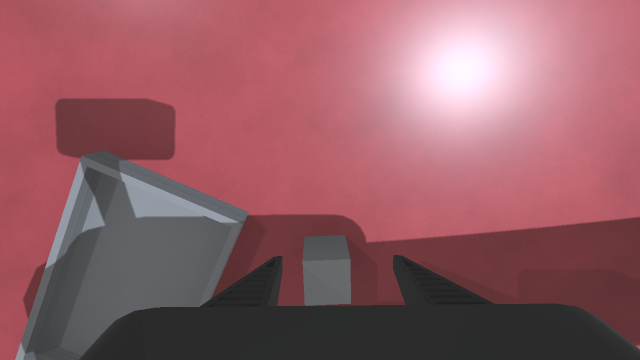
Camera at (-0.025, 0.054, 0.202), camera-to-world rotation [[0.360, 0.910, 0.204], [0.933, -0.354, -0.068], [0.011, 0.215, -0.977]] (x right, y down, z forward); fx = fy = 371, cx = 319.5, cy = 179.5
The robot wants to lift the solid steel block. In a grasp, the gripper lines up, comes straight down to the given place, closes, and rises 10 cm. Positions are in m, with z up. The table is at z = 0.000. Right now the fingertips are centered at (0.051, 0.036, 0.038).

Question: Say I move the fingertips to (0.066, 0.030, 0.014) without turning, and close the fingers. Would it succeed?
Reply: Yes
